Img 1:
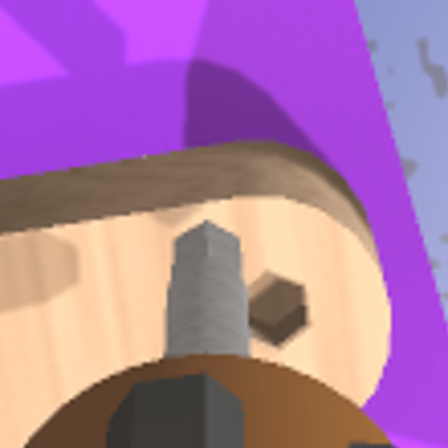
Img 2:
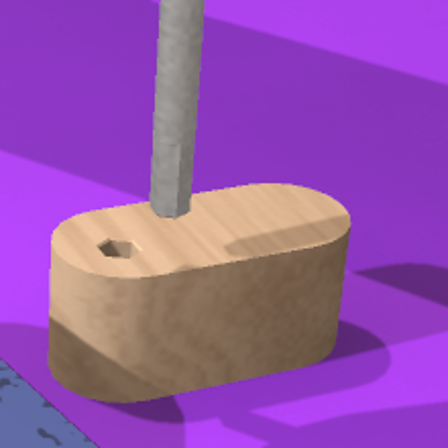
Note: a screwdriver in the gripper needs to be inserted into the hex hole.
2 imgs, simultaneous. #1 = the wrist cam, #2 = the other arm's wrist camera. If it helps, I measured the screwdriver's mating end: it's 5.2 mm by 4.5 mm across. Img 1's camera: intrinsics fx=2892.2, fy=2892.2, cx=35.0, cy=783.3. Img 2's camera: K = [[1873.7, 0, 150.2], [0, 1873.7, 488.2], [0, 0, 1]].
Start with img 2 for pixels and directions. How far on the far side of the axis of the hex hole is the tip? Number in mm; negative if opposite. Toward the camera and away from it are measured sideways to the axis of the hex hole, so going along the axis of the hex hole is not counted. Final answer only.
-4
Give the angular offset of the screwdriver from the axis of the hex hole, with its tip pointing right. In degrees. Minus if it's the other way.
0
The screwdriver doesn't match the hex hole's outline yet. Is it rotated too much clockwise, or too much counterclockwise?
It's rotated too much clockwise.
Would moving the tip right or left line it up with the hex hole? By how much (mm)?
6 mm left
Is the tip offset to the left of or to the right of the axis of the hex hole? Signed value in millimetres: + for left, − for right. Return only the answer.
-6
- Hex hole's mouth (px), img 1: [270, 311]
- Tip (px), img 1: [206, 256]
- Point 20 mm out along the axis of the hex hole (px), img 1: [278, 393]
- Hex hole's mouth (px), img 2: [119, 247]
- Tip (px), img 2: [169, 210]
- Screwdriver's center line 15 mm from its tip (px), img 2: [176, 97]
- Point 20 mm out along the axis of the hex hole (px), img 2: [126, 102]
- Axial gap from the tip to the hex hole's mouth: 8 mm
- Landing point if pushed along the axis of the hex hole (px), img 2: [165, 266]
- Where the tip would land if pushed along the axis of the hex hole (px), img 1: [206, 228]
